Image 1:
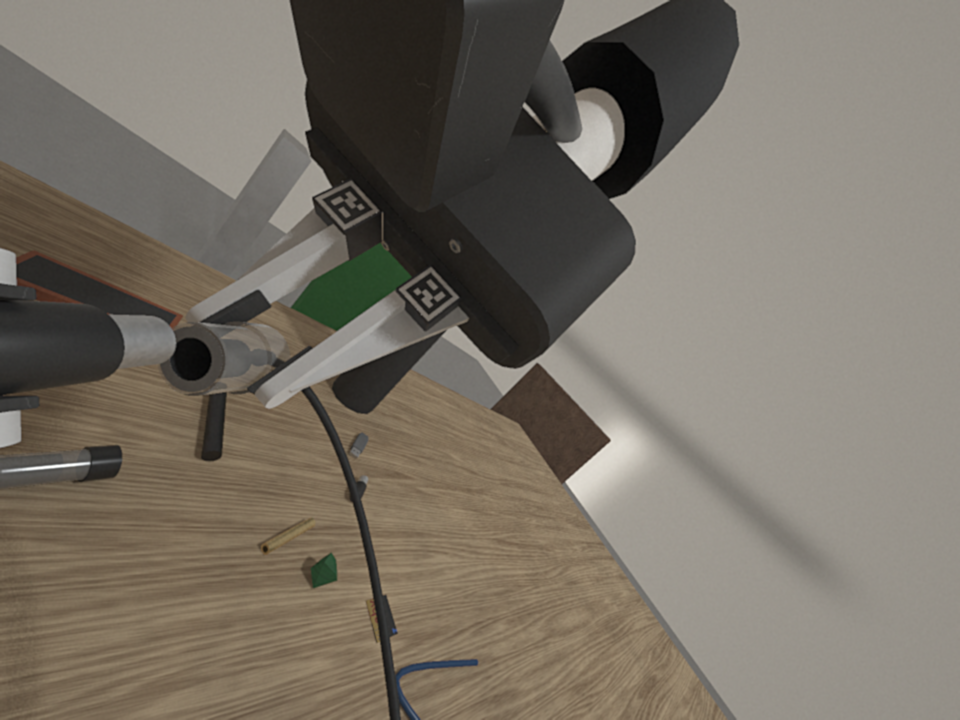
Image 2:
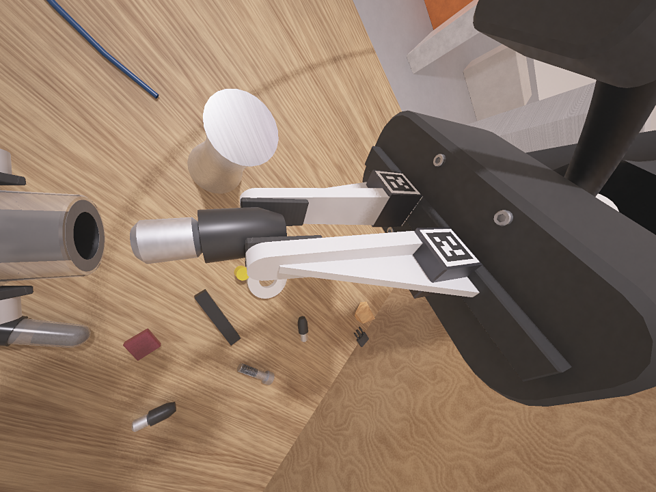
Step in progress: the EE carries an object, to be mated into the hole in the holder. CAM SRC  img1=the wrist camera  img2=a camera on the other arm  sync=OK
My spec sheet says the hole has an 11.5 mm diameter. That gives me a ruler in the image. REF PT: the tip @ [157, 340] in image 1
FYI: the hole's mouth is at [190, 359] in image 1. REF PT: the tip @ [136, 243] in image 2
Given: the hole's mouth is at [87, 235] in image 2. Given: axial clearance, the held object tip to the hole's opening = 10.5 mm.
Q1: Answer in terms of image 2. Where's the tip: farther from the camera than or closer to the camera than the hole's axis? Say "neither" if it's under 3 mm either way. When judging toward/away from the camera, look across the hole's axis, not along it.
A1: Closer

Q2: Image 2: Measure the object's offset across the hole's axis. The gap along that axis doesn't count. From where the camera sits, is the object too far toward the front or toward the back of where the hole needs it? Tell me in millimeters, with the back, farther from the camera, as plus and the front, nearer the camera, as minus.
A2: -4.9 mm

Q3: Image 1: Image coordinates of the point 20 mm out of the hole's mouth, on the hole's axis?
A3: [96, 361]

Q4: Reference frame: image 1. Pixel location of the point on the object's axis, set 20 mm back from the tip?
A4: [41, 345]

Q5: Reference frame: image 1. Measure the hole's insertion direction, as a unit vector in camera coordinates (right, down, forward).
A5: [0.04, -0.03, 1.00]

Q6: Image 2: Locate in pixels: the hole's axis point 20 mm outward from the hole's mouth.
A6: [185, 235]

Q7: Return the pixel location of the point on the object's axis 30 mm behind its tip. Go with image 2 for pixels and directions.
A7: [262, 231]

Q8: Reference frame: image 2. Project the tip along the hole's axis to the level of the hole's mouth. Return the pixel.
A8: [75, 243]

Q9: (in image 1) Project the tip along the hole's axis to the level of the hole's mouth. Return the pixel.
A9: [199, 341]
